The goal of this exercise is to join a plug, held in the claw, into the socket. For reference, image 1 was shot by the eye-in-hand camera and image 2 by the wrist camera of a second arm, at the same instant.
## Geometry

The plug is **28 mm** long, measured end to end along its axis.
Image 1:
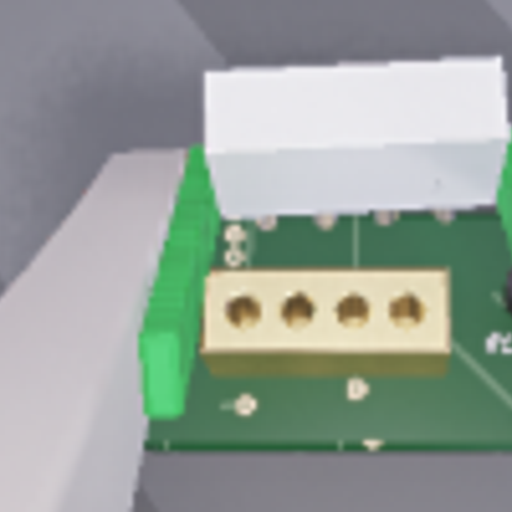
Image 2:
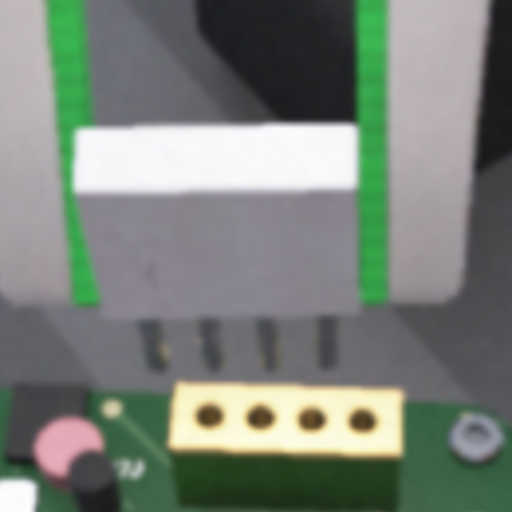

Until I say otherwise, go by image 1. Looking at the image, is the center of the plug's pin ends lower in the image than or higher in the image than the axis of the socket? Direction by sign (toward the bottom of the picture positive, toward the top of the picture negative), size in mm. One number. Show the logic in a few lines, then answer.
Leading end at (355, 214), socket at (324, 309)
Gap along the axis ≈ 16.0 mm
Pushed straight in, it lands at (358, 260)
Its miss has a component of 48.5 px toward the top of the picture
Scale that way ≈ 10.71 px/mm
Offset = 48.5 / 10.71 = 4.5 mm
Final answer: -4.5
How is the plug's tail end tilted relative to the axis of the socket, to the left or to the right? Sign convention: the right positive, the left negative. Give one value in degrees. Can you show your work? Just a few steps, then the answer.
Leading end at (355, 214)
20 mm back along its center line: (355, 138)
If it were straight, that would be at (350, 142)
The difference has a component of 4.3 px to the right
At about 13.39 px/mm, that's 4.3 / 13.39 = 0.3 mm
Its tail end leans asin(0.3 / 20) = 1° that way, so its leading end points to the left
Final answer: 1
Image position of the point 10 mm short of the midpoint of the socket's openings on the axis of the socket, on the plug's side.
(321, 284)
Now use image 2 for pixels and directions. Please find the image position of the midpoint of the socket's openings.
(286, 418)
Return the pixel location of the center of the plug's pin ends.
(242, 362)
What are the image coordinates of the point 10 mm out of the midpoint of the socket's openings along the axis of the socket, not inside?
(282, 360)
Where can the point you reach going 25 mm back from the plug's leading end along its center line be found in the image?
(219, 180)
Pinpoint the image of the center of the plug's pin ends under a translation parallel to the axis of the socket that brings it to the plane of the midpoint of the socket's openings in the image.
(252, 456)
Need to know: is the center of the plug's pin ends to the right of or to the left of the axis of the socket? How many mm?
Left, 3.7 mm
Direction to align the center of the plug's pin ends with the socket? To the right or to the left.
Right
